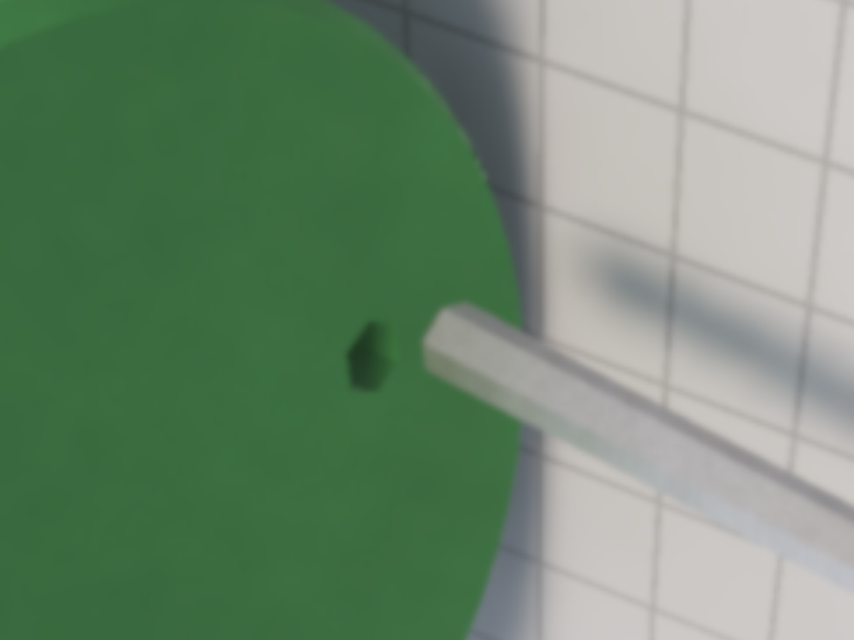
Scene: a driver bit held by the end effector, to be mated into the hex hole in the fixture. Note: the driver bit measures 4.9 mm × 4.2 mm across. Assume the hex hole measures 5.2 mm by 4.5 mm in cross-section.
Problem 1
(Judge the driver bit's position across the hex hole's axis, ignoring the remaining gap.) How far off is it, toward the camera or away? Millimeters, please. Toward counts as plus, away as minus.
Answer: +2 mm
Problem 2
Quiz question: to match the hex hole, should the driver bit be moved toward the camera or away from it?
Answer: Away from it
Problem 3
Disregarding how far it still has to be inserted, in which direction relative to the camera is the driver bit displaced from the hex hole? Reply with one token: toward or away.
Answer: toward
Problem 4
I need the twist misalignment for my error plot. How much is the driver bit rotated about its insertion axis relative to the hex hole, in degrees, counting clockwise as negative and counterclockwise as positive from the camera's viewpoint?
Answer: 15°
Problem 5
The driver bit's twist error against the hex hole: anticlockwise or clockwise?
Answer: The twist error is anticlockwise.
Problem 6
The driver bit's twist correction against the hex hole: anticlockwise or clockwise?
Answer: The twist correction is clockwise.
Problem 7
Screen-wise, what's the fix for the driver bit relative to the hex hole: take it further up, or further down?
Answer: Take it further down on the screen.
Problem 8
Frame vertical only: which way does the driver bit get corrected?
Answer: Toward the bottom
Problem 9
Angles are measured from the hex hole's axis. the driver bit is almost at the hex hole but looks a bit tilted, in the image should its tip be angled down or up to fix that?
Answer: its tip should be angled down.
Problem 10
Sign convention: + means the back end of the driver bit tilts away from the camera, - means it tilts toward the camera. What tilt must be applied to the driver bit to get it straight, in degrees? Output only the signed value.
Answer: -6
